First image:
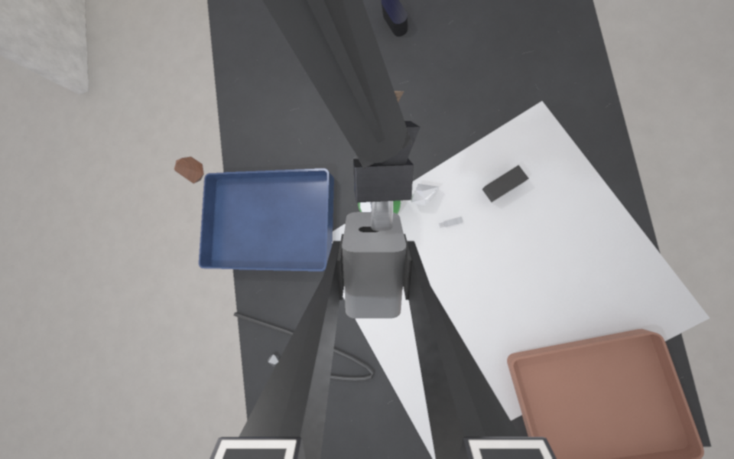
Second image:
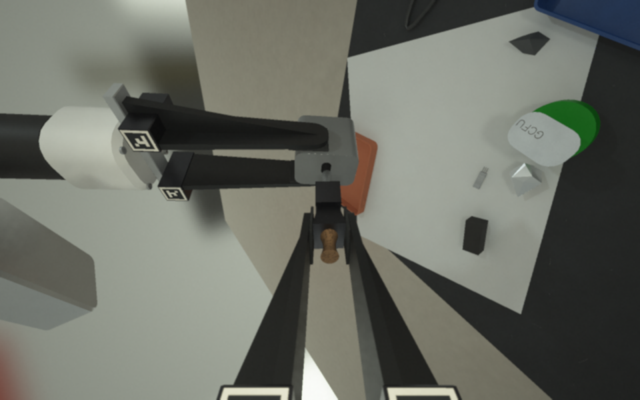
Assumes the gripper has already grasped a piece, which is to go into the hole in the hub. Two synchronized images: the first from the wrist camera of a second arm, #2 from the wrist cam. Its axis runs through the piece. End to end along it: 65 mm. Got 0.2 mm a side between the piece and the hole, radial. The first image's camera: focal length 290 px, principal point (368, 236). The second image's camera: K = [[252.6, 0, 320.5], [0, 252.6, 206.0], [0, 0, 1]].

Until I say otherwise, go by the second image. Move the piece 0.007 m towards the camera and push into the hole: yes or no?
No. Turn the piece 5° clockwise, as seen from its tail end. Then make that move, and push it straight in.
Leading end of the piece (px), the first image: (381, 227)
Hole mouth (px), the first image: (369, 229)
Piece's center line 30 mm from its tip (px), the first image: (382, 172)
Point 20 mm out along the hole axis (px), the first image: (369, 193)
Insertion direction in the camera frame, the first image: [0.00, 0.87, 0.49]
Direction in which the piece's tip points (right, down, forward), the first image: [0.02, 0.87, 0.49]
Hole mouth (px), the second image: (326, 168)
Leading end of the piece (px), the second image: (326, 175)
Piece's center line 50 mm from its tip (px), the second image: (328, 234)
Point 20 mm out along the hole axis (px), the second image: (326, 190)
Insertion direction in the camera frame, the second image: [0.00, -0.81, 0.59]
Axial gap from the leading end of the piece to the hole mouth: 0.000 m
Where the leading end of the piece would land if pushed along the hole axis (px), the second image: (326, 175)
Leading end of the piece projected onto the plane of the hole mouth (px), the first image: (381, 228)
